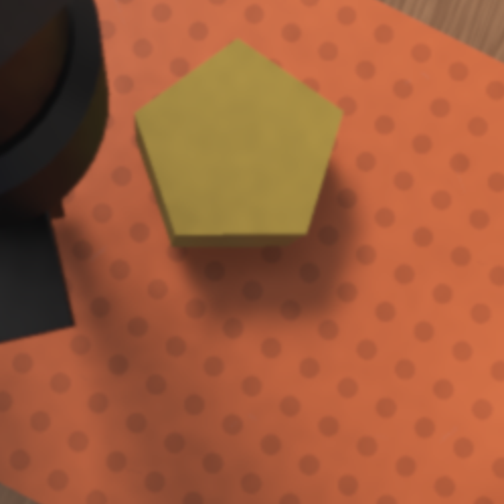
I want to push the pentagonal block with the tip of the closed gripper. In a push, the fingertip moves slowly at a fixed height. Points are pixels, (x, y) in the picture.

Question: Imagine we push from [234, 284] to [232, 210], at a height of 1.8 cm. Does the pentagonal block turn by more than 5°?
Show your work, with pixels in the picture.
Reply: In the picture, it goes mostly up.
The center of mass is at [233, 157].
The push's line passes through the center of mass.
Pushing up, through the center of mass, slides it with almost no turn.
Answer: No
